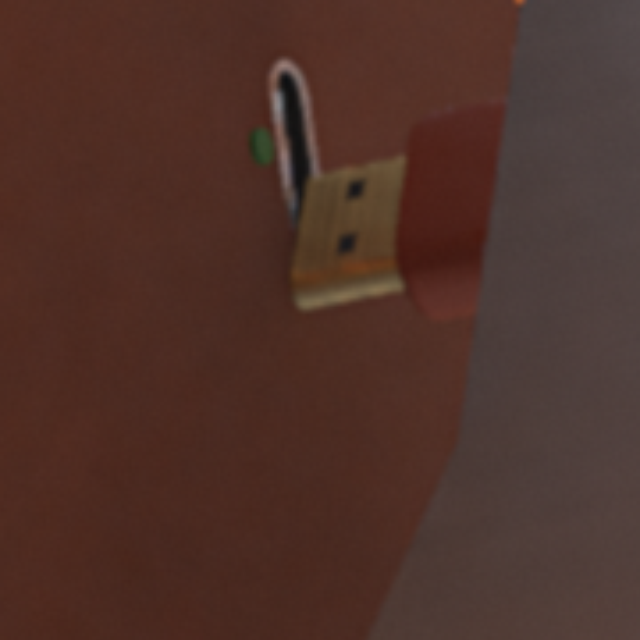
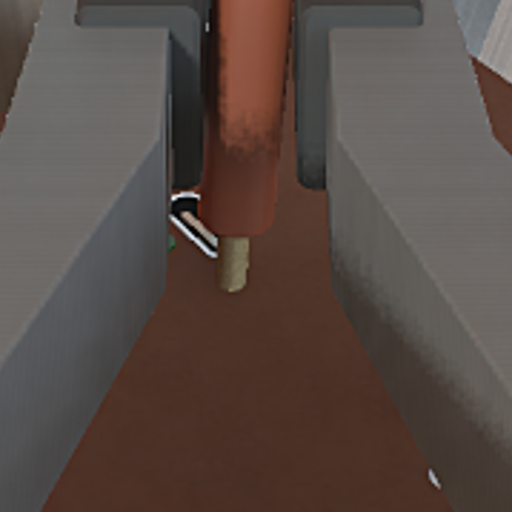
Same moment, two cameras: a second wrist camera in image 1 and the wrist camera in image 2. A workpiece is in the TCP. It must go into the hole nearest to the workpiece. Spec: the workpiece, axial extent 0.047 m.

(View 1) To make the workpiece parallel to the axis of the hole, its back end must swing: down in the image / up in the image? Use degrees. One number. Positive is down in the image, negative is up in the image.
-1
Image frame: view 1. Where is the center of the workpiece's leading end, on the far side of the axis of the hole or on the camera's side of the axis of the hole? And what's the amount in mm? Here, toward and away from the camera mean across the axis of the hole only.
Camera's side, 2 mm
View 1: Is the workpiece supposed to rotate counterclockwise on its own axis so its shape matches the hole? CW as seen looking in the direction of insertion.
Yes
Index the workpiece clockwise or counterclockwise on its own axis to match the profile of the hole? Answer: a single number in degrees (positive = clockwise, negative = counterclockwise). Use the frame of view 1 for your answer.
-37
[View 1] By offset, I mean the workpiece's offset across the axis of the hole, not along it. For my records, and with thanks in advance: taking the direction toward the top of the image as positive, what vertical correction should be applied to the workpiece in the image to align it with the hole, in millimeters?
+5 mm
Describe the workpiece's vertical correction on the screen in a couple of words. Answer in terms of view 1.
Move it up
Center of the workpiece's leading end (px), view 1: [305, 241]
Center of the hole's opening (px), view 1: [296, 148]
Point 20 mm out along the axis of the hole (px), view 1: [626, 69]
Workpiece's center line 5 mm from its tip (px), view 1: [388, 224]
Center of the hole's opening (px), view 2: [205, 225]
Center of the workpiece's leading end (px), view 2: [230, 260]
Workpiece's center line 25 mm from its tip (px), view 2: [249, 15]
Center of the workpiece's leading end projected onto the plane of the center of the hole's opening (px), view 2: [230, 262]
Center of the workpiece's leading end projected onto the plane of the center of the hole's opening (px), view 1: [301, 242]
